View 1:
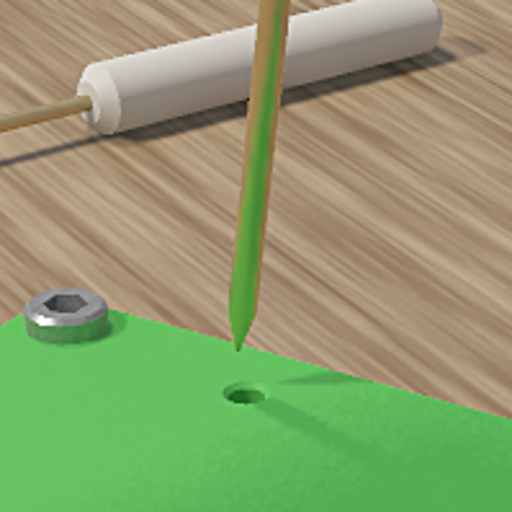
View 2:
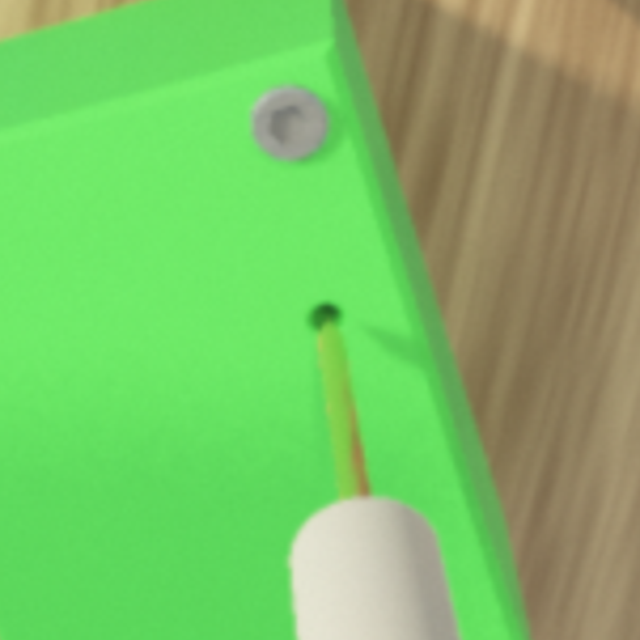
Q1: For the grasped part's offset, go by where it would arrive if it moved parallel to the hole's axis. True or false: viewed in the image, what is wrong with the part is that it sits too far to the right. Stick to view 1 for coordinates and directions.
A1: False
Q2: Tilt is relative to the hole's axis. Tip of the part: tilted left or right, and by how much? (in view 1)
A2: Left by 6°
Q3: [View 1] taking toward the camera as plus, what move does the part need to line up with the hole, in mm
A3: +0.9 mm
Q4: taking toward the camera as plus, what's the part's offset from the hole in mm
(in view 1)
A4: -0.9 mm
